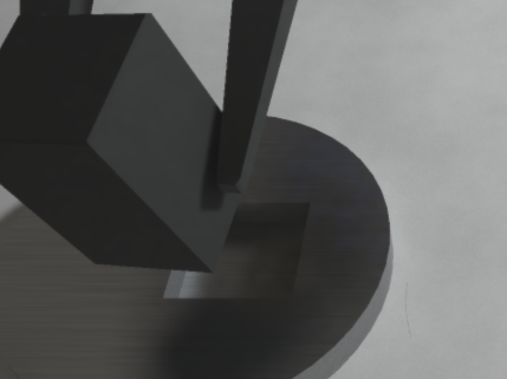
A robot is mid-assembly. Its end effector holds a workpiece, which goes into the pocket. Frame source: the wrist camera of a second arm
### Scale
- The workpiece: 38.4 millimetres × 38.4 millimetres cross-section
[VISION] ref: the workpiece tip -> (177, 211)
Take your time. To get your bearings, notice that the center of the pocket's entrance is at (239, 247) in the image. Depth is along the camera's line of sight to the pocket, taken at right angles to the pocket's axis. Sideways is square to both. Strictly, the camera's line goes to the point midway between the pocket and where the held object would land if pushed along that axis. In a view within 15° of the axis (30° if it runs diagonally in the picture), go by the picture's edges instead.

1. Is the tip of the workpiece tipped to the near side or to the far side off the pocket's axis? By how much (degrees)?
Far side, 5°
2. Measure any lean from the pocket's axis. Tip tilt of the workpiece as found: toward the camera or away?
As found, the tip is tilted 5° away from the camera.
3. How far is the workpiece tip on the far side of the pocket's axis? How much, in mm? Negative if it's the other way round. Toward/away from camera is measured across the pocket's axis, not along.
-4.2
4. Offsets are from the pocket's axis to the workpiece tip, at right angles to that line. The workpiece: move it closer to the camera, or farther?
Farther
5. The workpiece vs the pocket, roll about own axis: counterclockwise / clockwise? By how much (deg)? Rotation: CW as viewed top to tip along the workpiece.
Clockwise, 10°
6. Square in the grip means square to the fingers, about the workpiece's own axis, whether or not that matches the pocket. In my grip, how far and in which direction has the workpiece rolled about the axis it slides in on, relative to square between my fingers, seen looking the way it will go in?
10° clockwise
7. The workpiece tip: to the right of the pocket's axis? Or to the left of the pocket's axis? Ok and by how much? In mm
Left, 13.6 mm
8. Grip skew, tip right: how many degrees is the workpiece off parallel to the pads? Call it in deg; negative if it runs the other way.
16
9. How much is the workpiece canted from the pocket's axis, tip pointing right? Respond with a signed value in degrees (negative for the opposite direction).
14
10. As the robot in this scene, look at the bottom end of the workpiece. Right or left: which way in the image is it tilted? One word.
right
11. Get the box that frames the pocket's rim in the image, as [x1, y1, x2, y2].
[162, 202, 310, 298]
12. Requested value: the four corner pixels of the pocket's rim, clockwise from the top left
(192, 202), (310, 202), (291, 298), (162, 297)
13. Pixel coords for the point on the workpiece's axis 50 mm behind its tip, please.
(79, 105)
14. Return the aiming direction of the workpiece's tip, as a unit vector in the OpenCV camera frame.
[0.22, 0.51, 0.83]
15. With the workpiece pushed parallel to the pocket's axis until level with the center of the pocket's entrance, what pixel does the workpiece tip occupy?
(201, 271)
